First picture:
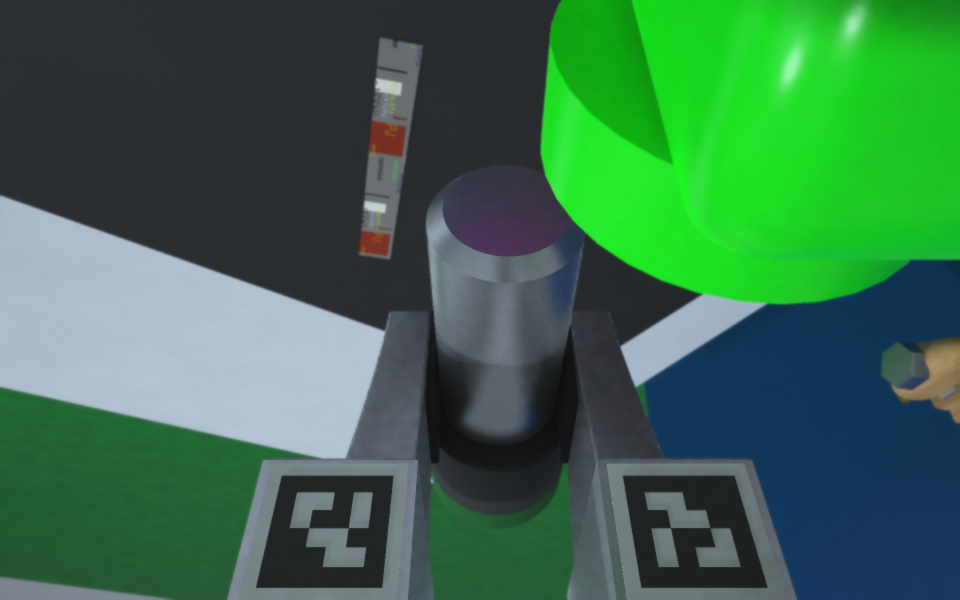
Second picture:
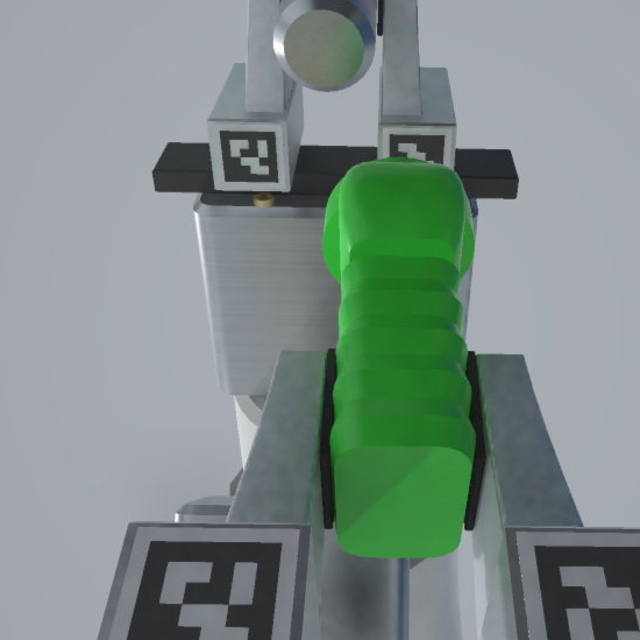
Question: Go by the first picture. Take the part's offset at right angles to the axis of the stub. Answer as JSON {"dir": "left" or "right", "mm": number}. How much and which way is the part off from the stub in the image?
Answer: {"dir": "right", "mm": 17.7}

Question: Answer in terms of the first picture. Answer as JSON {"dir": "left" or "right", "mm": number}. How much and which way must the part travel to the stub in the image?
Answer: {"dir": "left", "mm": 17.7}

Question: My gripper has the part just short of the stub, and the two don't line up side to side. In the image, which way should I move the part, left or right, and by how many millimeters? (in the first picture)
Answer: Left, 17.7 mm

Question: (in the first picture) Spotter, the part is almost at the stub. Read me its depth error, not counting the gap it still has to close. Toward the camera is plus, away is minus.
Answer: +15.9 mm

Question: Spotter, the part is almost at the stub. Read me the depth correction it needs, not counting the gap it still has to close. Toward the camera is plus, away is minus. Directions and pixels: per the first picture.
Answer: -15.9 mm
